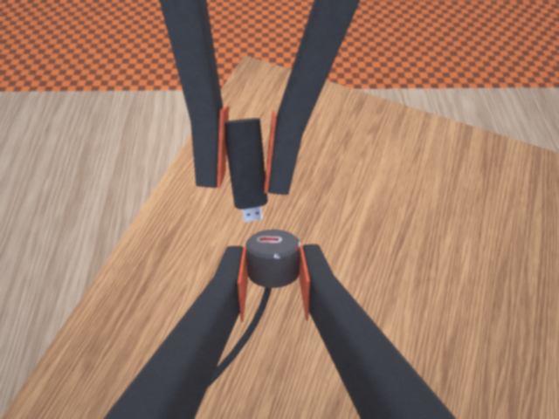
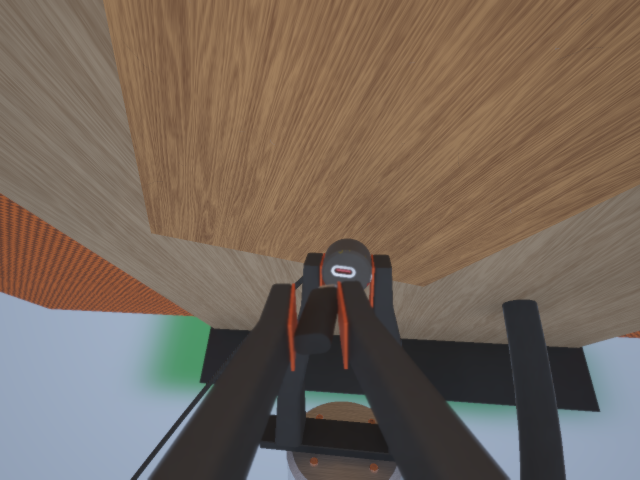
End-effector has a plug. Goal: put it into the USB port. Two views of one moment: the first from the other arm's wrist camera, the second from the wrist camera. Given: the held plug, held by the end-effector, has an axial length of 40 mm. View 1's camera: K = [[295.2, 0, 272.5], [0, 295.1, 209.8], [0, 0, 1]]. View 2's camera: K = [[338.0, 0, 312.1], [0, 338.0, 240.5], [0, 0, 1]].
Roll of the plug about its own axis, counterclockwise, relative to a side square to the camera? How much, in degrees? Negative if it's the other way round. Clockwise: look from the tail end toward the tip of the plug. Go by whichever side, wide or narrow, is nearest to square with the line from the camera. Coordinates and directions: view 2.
29

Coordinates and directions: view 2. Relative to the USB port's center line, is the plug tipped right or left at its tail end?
left

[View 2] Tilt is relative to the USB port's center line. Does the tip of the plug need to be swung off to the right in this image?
No.

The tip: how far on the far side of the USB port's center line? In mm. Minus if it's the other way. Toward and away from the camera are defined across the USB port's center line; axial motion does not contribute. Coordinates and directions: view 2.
3.4

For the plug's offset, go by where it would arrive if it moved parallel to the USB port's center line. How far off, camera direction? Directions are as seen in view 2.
3.4 mm too far from the camera.

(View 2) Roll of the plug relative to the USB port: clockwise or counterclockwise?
counterclockwise

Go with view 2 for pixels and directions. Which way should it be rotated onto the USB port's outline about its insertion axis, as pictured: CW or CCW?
CW

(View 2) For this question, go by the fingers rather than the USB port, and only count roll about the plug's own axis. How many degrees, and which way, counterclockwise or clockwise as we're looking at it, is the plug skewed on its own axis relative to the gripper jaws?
13 degrees counterclockwise

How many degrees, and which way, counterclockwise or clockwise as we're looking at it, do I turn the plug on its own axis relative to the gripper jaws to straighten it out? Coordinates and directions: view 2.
13 degrees clockwise
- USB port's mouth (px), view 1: (269, 239)
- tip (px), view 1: (253, 220)
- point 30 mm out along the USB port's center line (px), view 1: (267, 173)
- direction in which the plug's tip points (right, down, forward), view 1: [0.08, 0.91, 0.40]
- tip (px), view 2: (327, 287)
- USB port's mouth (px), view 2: (343, 271)
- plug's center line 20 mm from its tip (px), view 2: (320, 311)
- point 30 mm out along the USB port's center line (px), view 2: (339, 305)
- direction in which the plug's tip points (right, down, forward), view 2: [0.18, -0.35, 0.92]
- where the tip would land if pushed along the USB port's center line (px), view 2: (329, 275)
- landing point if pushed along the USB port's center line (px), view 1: (254, 242)
